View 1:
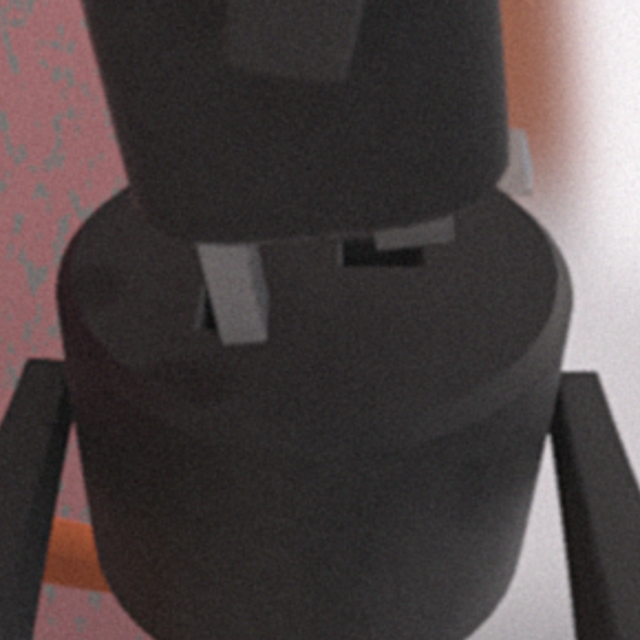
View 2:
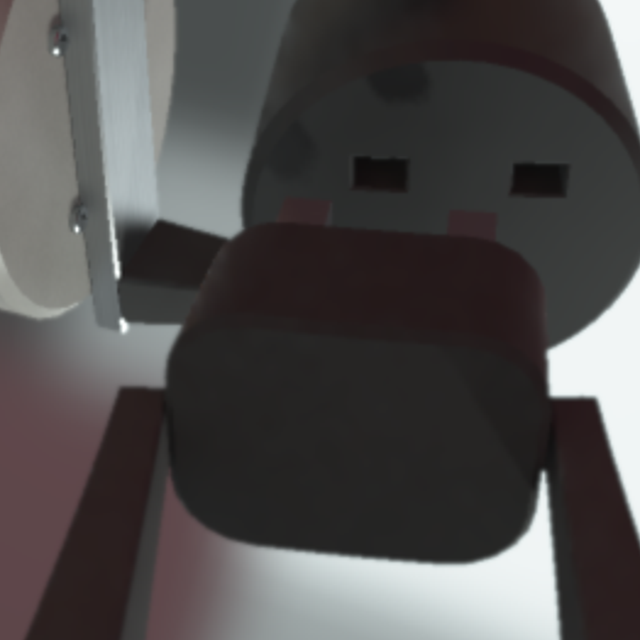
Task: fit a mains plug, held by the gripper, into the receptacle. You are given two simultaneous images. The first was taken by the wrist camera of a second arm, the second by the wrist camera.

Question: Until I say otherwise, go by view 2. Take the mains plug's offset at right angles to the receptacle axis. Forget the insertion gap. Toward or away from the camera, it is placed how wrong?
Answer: Too far away from the camera

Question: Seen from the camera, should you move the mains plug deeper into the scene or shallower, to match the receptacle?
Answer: Shallower

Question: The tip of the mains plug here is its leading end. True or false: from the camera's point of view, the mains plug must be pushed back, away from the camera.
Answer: False

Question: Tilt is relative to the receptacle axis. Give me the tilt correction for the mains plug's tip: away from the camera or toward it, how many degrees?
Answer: Toward the camera, 9.1°

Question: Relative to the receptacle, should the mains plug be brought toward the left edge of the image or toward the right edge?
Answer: It should be brought toward the right edge.

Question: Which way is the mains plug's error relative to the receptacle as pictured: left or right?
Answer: Left

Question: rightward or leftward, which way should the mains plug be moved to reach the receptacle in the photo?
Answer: rightward

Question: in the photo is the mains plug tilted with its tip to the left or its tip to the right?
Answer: right
